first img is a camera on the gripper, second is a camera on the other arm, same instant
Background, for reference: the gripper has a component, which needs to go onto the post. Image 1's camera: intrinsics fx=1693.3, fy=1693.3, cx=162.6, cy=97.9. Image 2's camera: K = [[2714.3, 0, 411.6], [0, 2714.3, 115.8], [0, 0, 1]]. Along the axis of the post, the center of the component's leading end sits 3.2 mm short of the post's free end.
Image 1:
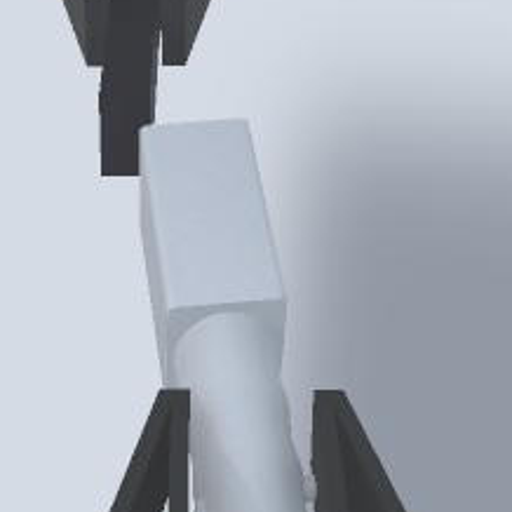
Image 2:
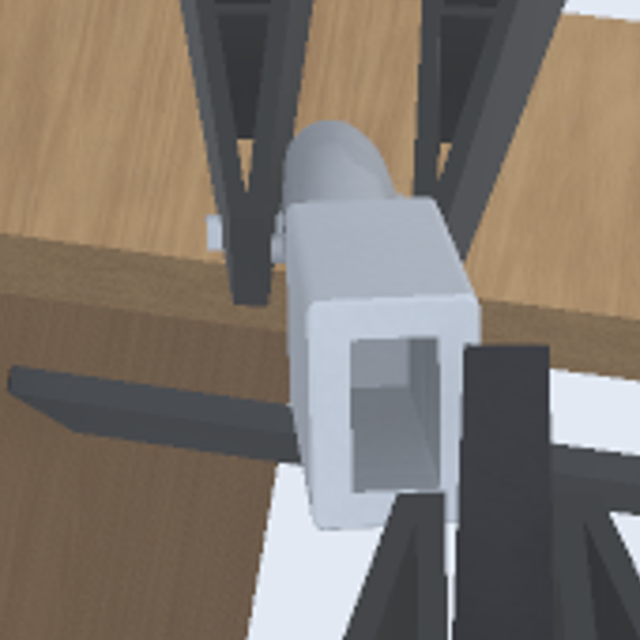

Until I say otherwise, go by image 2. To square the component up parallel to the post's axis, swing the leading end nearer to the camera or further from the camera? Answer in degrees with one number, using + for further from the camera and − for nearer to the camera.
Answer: 14

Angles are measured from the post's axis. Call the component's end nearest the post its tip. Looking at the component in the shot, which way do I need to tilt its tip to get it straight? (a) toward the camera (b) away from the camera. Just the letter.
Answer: b

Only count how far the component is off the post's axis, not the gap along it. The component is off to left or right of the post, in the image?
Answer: Left

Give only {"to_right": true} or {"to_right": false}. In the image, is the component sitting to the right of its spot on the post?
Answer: {"to_right": false}

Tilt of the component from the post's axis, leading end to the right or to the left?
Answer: Right

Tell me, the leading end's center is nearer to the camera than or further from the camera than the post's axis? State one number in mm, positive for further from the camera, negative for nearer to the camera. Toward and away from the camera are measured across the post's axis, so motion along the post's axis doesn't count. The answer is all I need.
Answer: 3

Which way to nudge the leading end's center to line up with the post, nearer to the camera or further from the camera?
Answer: Nearer
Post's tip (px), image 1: (125, 136)
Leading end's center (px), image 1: (192, 173)
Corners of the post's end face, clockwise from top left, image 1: (98, 95), (150, 96), (150, 176), (101, 176)
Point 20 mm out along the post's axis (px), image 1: (115, 245)
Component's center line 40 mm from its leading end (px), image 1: (249, 496)
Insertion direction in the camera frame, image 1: [0.03, -0.51, 0.86]
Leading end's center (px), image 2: (395, 414)
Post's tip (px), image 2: (505, 411)
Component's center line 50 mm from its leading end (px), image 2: (336, 211)
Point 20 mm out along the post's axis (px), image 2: (508, 256)
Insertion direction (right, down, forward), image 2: [-0.04, 0.45, -0.89]
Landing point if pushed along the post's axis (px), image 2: (393, 441)
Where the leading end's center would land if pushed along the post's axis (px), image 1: (192, 157)

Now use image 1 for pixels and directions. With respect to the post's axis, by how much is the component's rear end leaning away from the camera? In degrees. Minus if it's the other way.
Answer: 13
